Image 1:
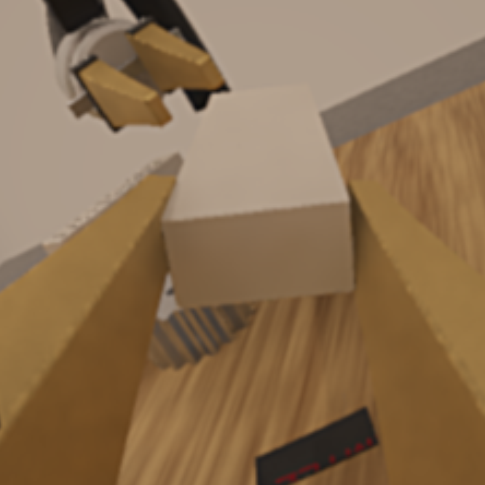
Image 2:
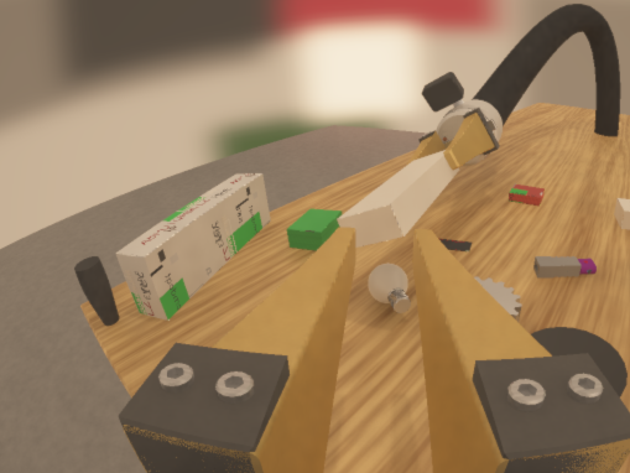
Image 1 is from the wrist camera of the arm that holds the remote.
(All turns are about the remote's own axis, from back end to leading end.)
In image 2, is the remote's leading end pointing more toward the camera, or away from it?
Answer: Toward

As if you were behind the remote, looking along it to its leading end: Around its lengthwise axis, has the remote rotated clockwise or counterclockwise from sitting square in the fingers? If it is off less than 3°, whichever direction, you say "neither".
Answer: Counterclockwise

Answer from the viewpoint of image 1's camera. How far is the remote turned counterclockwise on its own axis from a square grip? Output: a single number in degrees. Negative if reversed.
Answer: 8
